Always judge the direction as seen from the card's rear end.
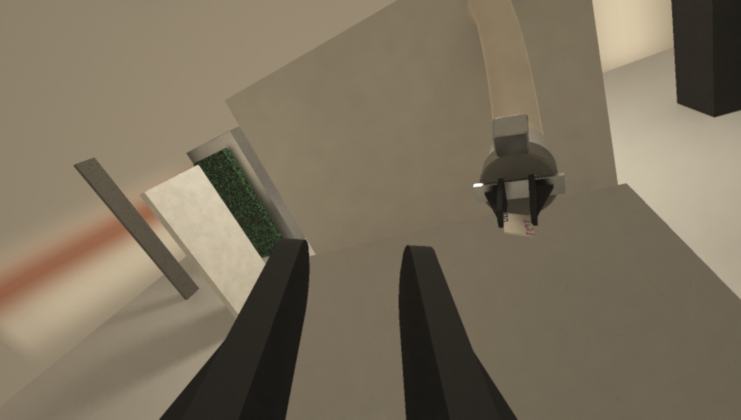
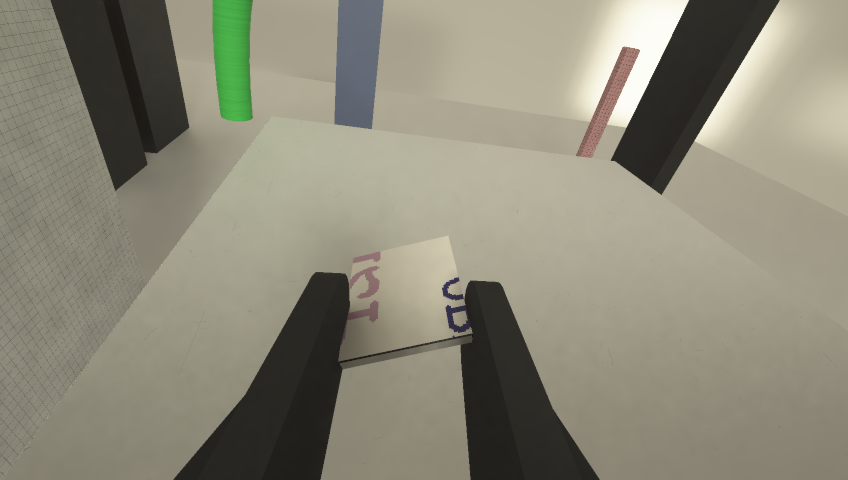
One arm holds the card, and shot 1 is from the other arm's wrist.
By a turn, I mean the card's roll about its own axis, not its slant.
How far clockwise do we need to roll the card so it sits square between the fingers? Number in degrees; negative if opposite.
+17

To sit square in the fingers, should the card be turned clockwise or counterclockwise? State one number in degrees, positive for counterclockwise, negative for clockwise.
-17

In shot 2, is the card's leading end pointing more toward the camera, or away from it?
away
